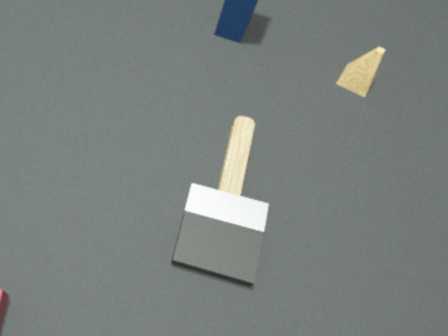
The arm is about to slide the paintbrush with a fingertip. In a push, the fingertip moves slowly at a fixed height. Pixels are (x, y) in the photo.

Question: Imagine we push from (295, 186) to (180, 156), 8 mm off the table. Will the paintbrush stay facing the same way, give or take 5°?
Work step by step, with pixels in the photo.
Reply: In the photo, it goes mostly left.
The center of mass is at (225, 208).
The push's line passes above the center of mass.
Pushing left, above the center of mass, turns it counterclockwise.
Answer: No.
